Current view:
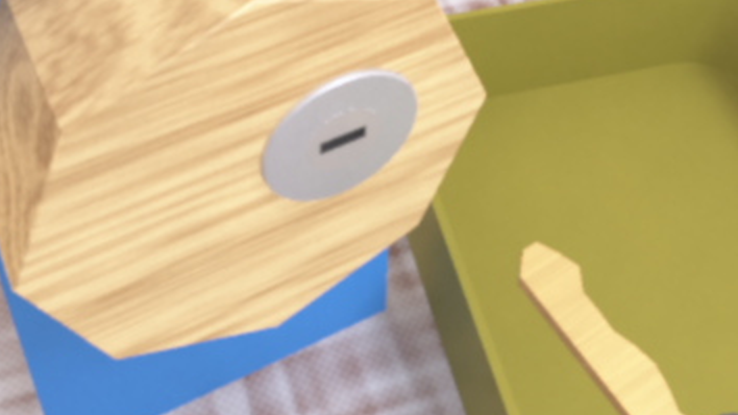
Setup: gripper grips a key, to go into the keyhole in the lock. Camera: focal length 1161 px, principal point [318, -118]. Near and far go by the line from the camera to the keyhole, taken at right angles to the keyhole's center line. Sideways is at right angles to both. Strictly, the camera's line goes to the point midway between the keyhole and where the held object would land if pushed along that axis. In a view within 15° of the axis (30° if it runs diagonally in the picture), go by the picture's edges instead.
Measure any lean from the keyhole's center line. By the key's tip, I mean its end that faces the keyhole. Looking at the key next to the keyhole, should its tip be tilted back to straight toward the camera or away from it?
Its tip should be tilted back away from the camera.
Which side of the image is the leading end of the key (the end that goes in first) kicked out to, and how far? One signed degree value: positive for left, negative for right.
3°
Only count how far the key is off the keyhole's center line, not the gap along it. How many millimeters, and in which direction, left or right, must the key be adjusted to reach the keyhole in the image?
15 mm, left
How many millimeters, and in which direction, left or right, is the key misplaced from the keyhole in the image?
15 mm, right
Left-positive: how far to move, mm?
15 mm
